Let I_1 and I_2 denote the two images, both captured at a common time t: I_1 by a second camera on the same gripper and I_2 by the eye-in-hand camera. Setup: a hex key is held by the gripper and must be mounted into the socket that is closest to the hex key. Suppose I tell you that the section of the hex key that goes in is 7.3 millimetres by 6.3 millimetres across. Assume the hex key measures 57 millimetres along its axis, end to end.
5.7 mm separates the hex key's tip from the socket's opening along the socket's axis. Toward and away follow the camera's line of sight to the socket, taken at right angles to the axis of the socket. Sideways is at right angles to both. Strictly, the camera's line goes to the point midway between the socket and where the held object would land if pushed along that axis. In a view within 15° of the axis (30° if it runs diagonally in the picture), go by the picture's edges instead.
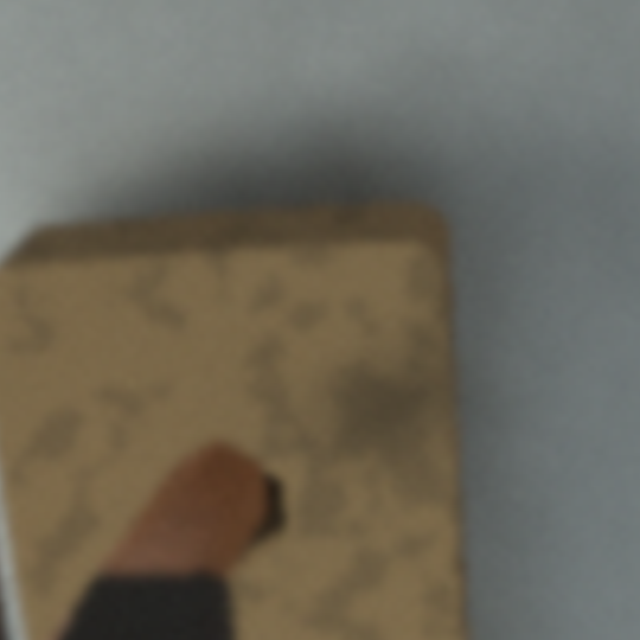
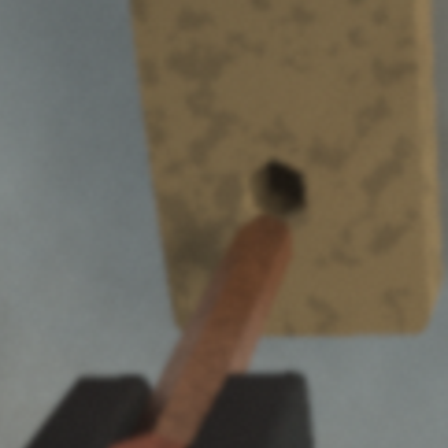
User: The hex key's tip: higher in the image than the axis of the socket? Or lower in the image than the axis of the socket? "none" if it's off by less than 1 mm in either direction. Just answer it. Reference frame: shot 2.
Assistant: Lower
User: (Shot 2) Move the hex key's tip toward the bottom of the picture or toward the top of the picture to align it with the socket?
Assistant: Up
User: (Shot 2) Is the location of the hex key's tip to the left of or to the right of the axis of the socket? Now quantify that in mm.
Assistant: Right, 0.1 mm
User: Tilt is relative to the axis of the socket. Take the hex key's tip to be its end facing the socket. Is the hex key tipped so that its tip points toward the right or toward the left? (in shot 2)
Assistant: Its tip points toward the left.
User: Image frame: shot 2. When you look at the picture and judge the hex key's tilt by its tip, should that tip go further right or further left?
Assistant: The tip should go further right.
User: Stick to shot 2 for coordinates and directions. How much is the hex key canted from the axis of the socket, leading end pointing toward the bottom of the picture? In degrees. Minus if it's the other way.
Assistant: -2
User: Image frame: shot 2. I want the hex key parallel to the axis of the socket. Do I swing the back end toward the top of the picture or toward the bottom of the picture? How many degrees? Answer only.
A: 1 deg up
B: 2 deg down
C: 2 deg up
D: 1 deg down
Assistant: C
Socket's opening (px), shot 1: (239, 508)
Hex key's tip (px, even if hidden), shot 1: (222, 484)
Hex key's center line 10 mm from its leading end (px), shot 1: (189, 536)
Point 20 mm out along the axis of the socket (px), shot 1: (200, 625)
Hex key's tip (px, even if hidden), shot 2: (267, 239)
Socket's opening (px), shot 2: (275, 191)
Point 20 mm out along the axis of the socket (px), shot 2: (226, 248)
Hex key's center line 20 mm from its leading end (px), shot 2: (232, 311)
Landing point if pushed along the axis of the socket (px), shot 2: (279, 223)
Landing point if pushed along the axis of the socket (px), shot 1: (233, 456)
